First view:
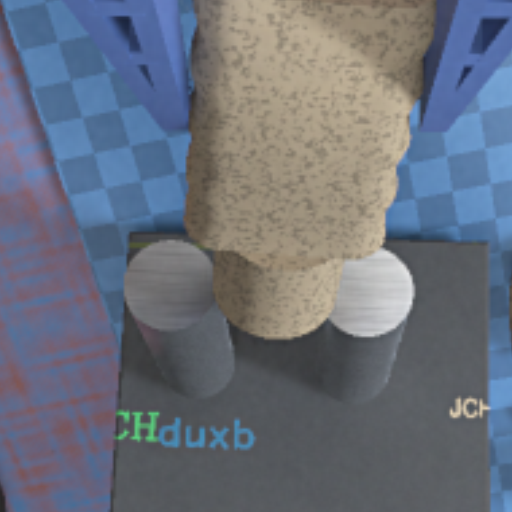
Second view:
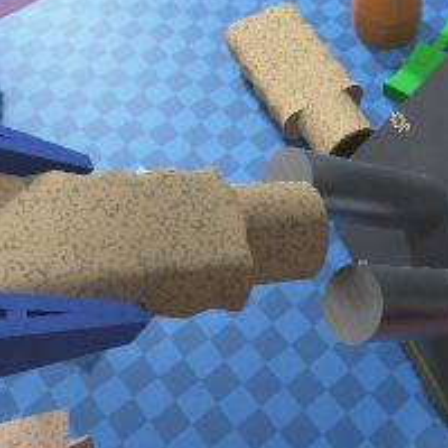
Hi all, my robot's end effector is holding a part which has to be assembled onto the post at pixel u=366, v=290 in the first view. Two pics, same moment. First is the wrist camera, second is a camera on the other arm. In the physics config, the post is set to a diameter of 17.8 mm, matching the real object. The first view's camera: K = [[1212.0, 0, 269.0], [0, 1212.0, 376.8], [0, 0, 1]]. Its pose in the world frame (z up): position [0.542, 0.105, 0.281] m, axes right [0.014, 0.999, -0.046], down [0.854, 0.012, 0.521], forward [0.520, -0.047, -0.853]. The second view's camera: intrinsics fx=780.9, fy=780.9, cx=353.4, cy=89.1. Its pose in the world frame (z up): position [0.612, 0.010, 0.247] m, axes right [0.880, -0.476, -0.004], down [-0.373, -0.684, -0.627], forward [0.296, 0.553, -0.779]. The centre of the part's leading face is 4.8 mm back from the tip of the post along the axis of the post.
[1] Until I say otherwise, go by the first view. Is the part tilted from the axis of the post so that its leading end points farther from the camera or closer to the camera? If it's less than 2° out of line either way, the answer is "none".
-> Closer

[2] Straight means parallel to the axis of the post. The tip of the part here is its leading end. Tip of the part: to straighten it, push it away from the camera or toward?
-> Away

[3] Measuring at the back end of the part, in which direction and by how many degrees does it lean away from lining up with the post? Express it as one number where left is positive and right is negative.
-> -5°

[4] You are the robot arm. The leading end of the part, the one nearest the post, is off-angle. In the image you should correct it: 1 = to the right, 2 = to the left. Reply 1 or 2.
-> 1

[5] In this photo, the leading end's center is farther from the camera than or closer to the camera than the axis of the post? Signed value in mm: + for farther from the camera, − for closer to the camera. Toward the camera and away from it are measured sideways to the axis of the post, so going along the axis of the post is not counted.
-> -1.7
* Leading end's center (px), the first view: [274, 287]
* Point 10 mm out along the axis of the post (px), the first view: [368, 274]
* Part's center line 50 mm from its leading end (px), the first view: [303, 91]
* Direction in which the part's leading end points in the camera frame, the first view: [-0.08, 0.53, 0.85]
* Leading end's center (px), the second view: [305, 229]
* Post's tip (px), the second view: [286, 181]
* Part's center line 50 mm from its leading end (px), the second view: [90, 246]
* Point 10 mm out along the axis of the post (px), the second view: [258, 176]
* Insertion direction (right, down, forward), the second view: [0.62, 0.20, 0.76]
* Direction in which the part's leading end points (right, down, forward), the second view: [0.84, 0.03, 0.54]
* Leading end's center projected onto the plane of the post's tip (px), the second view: [318, 230]
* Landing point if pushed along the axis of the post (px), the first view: [275, 295]

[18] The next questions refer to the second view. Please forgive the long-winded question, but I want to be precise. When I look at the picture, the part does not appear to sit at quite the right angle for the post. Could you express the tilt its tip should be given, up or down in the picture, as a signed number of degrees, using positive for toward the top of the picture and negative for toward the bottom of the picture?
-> -10°

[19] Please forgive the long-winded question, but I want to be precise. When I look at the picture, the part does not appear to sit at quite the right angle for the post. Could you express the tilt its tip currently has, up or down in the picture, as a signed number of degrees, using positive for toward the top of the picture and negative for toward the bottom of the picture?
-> +10°
